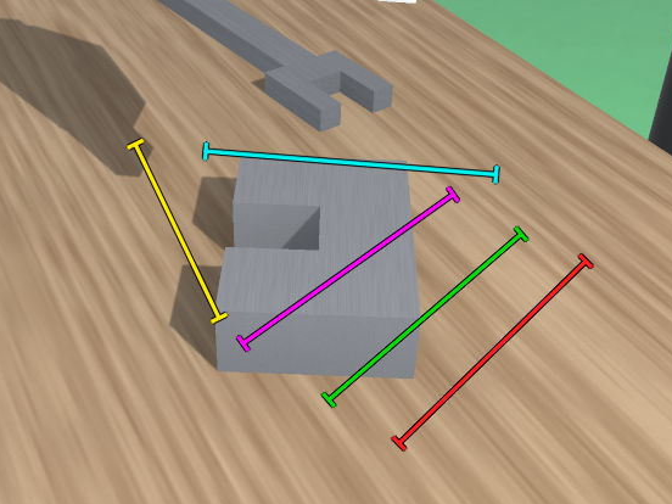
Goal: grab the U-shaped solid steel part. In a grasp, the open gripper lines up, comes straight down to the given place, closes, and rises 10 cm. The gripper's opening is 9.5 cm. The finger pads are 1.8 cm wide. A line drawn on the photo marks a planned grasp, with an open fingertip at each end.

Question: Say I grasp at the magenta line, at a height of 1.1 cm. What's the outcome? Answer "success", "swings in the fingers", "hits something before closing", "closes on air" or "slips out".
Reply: hits something before closing
